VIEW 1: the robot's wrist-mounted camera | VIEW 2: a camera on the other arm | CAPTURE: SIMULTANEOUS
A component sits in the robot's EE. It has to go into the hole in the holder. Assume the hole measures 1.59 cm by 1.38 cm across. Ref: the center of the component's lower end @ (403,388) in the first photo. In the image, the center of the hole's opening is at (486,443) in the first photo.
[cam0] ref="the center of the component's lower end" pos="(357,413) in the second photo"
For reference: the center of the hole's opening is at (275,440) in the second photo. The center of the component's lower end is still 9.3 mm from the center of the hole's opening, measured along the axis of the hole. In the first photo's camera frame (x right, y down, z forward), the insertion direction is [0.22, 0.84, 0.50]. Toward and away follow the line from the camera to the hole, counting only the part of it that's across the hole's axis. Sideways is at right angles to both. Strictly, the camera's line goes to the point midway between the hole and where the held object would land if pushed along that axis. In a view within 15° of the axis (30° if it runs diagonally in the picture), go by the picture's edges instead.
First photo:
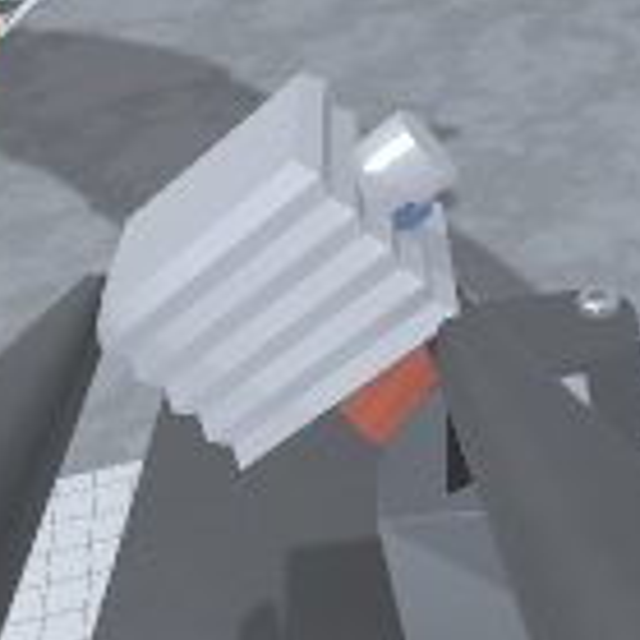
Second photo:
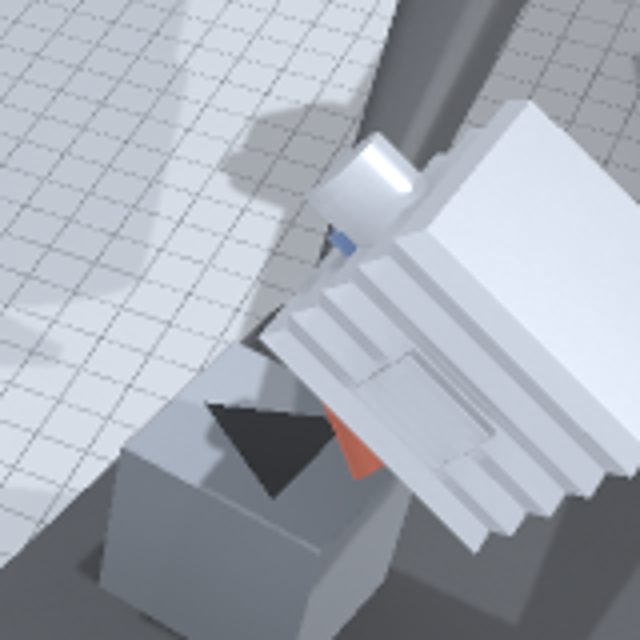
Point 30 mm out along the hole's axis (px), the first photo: (448,224)
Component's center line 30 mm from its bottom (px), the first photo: (220,213)
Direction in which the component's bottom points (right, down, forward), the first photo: [0.68, 0.65, 0.33]
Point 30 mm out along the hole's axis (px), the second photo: (326,226)
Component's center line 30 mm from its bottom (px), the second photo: (563,285)
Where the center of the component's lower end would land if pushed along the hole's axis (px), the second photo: (340,475)
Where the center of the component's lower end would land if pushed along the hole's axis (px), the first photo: (417,449)
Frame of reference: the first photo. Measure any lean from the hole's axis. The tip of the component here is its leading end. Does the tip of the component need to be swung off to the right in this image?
No.
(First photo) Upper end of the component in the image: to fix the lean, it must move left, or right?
right
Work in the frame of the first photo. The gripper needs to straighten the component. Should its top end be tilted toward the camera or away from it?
toward
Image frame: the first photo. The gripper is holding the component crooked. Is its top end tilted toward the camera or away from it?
away
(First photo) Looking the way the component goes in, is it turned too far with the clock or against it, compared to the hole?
Against it
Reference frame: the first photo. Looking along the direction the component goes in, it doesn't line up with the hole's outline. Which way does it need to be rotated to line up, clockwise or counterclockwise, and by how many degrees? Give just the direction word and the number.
clockwise 5
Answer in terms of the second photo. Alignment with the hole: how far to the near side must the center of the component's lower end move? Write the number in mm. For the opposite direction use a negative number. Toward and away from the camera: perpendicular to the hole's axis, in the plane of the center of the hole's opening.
-3.0
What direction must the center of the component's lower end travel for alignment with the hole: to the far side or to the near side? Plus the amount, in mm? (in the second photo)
Far side, 3.0 mm
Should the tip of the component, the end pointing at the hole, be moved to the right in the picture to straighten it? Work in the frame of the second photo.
Yes
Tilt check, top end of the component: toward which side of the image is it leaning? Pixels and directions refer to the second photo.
Right
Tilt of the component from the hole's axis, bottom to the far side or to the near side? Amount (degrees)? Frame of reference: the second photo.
Far side, 12°
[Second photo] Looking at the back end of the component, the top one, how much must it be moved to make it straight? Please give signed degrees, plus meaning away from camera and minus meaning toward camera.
+12°
